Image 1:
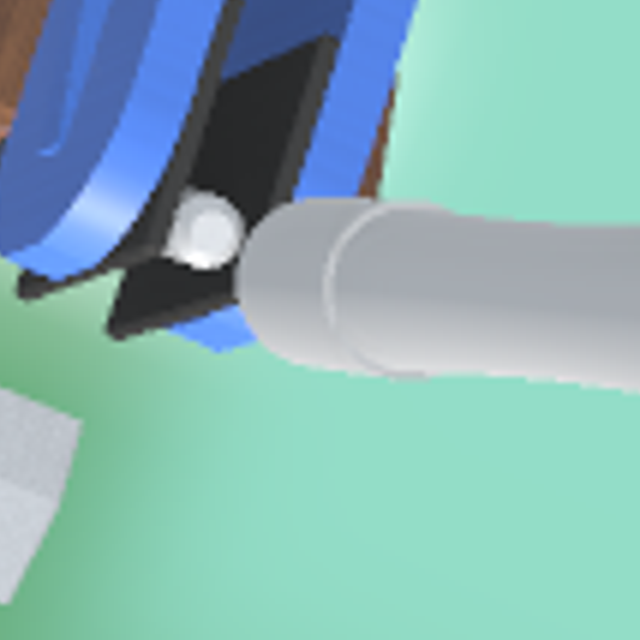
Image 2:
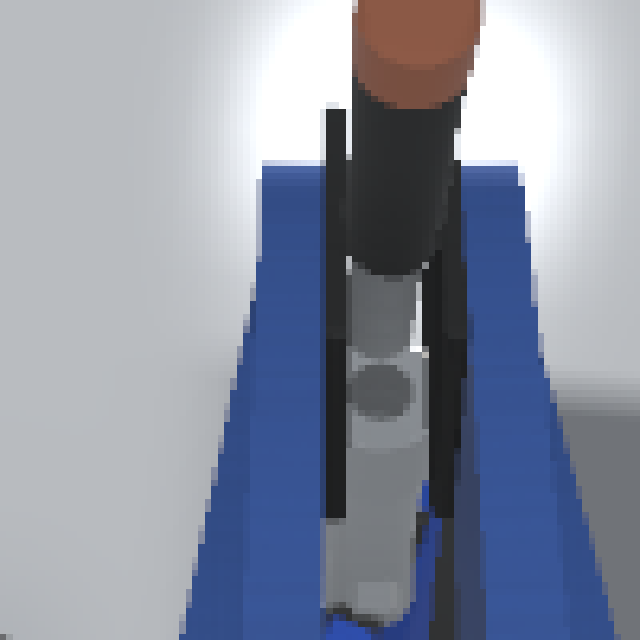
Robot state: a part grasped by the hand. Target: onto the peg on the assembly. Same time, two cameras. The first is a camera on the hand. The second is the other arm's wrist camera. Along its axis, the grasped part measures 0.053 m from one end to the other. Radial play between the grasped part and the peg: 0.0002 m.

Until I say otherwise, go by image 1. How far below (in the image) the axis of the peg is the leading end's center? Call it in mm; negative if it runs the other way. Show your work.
Leading end at (315, 282), peg at (211, 233)
Gap along the axis ≈ 17.8 mm
Pushed straight on, it lands at (218, 249)
Its miss has a component of 13.5 px down in the image
Scale that way ≈ 14.25 px/mm
Offset = 13.5 / 14.25 = 0.9 mm
Answer: +0.9
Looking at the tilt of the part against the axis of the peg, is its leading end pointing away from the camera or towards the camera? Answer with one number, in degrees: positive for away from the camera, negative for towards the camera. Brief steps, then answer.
Leading end at (315, 282)
30 mm back along its center line: (560, 302)
If it were straight, that would be at (528, 353)
The difference has a component of 15.0 px away from the camera
At about 18.05 px/mm, that's 15.0 / 18.05 = 0.8 mm
Its rear end leans asin(0.8 / 30) = 2° that way, so its leading end points towards the camera
Answer: -2
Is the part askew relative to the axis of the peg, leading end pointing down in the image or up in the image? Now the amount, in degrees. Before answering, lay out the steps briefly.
Leading end at (315, 282)
30 mm back along its center line: (560, 302)
If it were straight, that would be at (528, 353)
The difference has a component of 59.0 px up in the image
At about 18.58 px/mm, that's 59.0 / 18.58 = 3.2 mm
Its rear end leans asin(3.2 / 30) = 6° that way, so its leading end points down in the image
Answer: Down, 6°
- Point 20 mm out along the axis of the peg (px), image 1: (321, 268)
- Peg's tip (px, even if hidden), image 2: (378, 332)
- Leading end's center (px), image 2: (380, 391)
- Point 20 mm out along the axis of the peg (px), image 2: (368, 408)
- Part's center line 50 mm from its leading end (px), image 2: (369, 578)
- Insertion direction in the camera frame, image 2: [0.02, -0.53, -0.85]
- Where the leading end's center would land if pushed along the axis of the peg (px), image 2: (390, 322)
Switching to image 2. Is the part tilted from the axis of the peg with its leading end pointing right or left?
Left
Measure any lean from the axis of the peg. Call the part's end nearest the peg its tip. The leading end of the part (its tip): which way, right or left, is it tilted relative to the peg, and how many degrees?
Left, 2°
